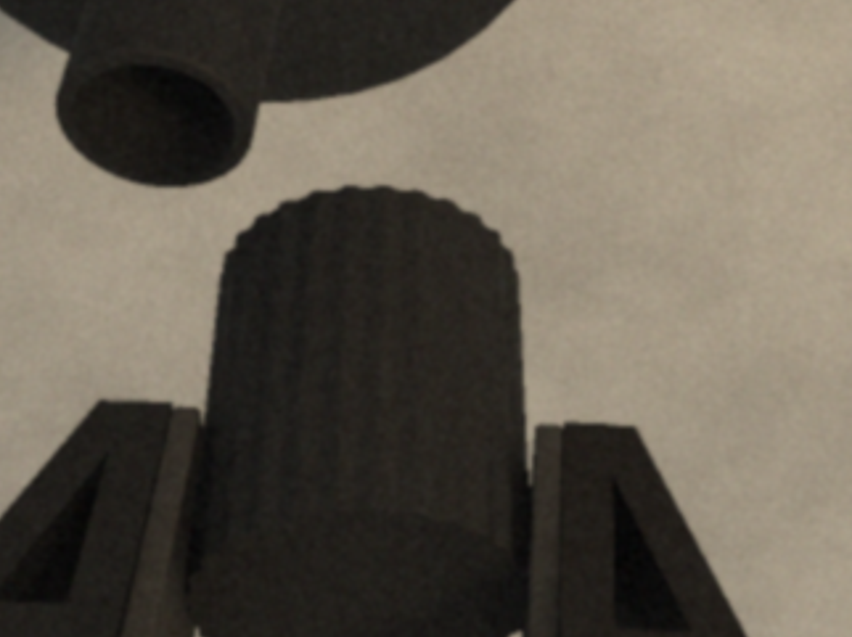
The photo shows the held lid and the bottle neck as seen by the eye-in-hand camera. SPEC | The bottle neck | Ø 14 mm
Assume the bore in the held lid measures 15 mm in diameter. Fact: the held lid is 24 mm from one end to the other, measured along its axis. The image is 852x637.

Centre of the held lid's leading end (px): (370, 285)
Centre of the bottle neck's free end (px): (154, 123)
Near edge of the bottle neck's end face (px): (163, 53)
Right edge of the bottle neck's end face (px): (252, 141)
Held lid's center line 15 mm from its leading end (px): (365, 472)
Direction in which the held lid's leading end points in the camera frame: [-0.06, -0.70, 0.71]
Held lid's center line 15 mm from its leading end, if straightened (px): (347, 471)
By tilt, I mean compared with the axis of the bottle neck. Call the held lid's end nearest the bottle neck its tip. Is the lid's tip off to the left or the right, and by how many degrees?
The left, 4.1°
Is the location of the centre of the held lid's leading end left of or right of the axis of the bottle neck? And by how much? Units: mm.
16.7 mm right
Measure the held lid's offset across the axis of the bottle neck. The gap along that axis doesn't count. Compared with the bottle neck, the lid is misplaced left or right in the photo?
Right
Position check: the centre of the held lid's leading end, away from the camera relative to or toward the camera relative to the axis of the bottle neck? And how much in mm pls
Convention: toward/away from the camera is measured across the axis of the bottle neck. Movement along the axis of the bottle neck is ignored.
0.4 mm away
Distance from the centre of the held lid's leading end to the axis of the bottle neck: 16.7 mm
